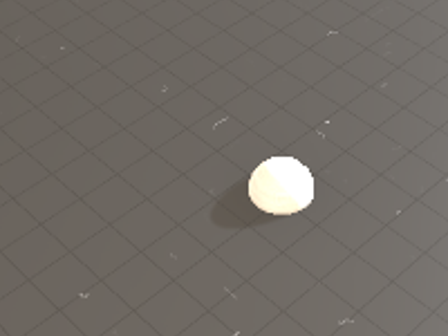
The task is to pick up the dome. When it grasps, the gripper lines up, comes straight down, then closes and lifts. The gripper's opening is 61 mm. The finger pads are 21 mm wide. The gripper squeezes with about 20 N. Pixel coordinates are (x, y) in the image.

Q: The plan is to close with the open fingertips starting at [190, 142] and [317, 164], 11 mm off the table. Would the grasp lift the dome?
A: No.
